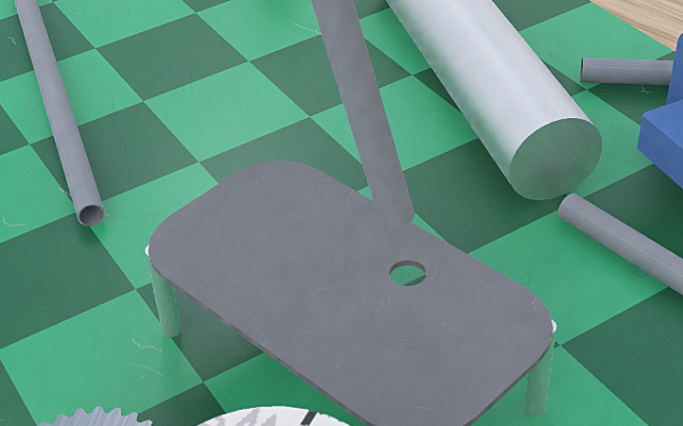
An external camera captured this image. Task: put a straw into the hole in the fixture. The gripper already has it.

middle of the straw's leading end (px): (397, 217)
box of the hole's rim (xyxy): [389, 260, 426, 285]

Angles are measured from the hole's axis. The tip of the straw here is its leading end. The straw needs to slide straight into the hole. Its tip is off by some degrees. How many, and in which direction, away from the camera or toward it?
5 degrees, toward the camera.

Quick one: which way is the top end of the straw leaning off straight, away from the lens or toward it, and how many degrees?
Away from the lens, 5°
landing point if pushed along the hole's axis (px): (397, 271)
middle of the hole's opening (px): (407, 272)
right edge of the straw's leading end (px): (414, 214)
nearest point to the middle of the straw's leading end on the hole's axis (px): (407, 218)
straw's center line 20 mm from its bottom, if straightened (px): (396, 145)
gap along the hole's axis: 16.5 mm

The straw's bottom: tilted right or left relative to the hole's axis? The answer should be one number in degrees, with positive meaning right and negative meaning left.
13

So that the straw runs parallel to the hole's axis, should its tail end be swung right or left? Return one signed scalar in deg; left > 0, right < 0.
-13
